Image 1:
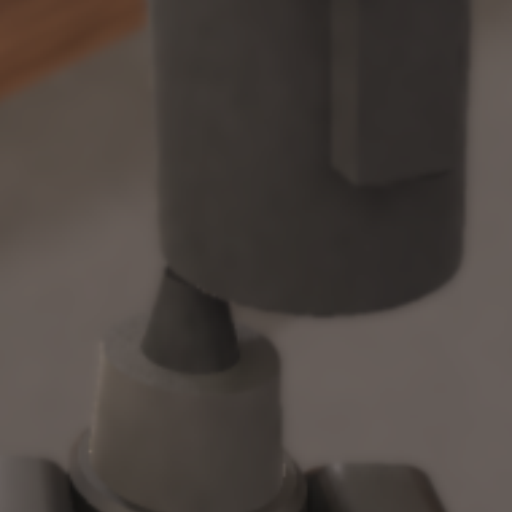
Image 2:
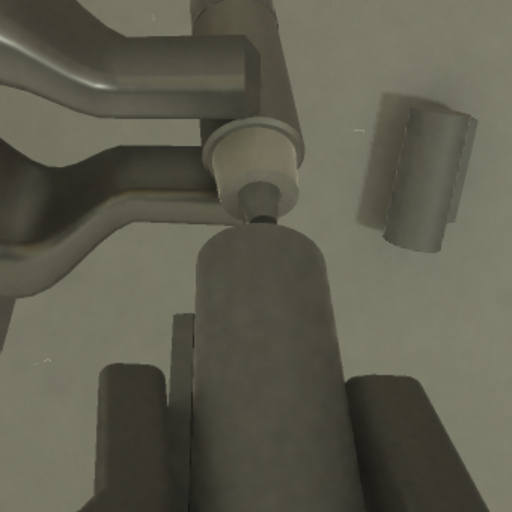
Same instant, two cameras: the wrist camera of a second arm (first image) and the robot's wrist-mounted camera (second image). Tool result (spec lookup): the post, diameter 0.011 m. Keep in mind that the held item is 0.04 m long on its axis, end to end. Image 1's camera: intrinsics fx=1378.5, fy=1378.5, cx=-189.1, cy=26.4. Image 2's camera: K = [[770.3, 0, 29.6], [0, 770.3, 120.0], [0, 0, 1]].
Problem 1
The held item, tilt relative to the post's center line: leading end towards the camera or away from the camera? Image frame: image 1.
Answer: Away
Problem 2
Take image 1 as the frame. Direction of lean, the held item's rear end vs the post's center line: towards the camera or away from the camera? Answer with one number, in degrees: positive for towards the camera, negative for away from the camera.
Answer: 4.4
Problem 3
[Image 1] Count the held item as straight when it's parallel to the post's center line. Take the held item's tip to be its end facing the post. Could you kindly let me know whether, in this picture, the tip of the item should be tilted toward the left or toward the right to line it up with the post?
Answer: The tip should be tilted toward the left.
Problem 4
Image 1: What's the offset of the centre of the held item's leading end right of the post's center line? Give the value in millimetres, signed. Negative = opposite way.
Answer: 5.8
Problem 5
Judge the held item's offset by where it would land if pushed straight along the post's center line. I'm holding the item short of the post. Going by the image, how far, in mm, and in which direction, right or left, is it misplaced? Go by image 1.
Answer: 5.8 mm, right
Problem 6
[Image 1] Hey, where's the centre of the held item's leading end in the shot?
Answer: (305, 244)
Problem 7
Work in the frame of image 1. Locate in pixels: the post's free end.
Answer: (193, 272)
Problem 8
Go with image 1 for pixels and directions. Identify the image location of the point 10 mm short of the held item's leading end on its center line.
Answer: (304, 75)
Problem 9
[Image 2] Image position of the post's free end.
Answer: (263, 224)
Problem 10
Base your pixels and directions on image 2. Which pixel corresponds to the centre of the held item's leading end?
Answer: (259, 267)
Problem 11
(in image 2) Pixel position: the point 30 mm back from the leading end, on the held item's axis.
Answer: (274, 495)
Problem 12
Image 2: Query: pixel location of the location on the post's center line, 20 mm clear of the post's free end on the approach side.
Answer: (284, 366)
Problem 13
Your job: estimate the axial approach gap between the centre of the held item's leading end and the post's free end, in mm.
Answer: 2.0 mm
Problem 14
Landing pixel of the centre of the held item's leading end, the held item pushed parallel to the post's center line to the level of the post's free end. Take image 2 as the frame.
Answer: (258, 255)
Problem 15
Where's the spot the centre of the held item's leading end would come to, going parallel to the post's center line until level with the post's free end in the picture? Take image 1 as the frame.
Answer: (303, 277)
